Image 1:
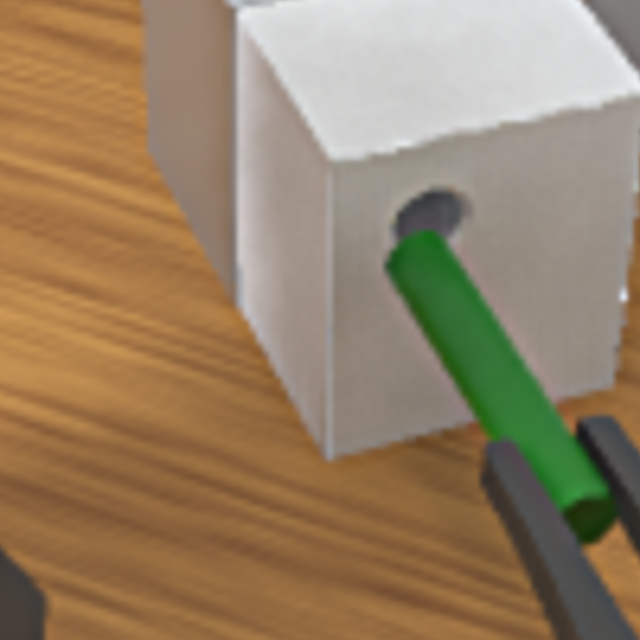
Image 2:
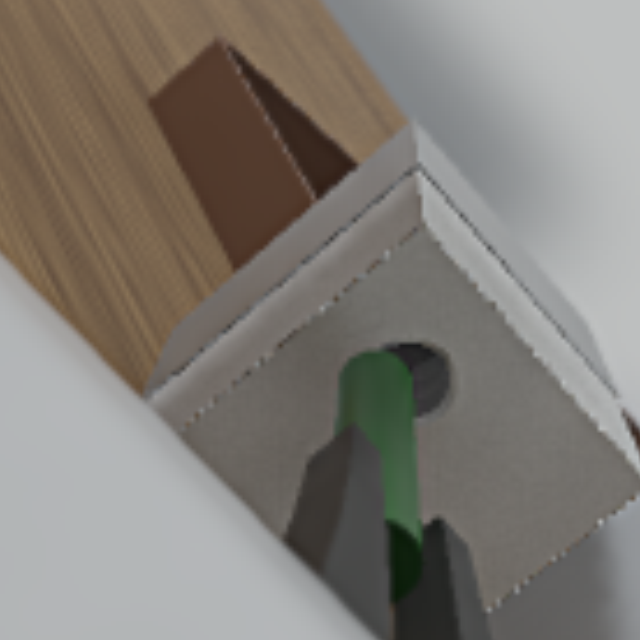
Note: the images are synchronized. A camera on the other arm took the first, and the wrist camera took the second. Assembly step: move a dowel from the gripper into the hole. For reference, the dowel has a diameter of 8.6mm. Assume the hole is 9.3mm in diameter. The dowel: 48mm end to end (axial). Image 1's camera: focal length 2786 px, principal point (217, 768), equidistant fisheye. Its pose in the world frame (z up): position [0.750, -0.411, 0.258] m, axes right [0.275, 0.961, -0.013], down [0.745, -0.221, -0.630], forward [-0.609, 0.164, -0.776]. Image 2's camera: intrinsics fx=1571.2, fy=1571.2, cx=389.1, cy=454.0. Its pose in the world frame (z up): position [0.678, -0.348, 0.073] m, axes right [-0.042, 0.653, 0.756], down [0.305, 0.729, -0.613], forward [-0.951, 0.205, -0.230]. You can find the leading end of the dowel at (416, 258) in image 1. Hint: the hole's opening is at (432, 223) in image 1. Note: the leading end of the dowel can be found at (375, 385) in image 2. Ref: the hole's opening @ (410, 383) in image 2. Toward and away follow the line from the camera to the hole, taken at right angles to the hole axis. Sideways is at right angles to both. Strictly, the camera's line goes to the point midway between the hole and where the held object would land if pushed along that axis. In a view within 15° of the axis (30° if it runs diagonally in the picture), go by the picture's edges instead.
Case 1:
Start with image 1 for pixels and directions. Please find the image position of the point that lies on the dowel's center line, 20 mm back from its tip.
(482, 361)
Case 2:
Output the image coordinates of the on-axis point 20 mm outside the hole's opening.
(497, 325)
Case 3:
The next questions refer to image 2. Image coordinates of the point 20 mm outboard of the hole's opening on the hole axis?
(412, 442)
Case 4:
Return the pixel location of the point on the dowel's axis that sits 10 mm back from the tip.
(375, 414)
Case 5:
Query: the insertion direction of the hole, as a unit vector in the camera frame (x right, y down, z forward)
[0.00, -0.35, 0.94]
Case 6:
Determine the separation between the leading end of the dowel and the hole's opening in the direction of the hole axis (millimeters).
3
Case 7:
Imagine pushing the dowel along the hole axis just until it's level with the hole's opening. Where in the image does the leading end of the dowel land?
(375, 378)
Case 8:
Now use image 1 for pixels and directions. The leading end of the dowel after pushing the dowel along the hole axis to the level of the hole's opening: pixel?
(408, 245)
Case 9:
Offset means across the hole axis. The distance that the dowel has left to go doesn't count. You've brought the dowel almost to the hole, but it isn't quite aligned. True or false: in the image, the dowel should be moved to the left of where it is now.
False
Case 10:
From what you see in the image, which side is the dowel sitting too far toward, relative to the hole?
The left
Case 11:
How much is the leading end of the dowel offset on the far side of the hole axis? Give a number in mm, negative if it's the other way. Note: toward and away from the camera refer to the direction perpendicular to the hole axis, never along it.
1
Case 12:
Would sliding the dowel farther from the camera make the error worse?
Yes
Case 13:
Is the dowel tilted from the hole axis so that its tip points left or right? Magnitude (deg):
0°
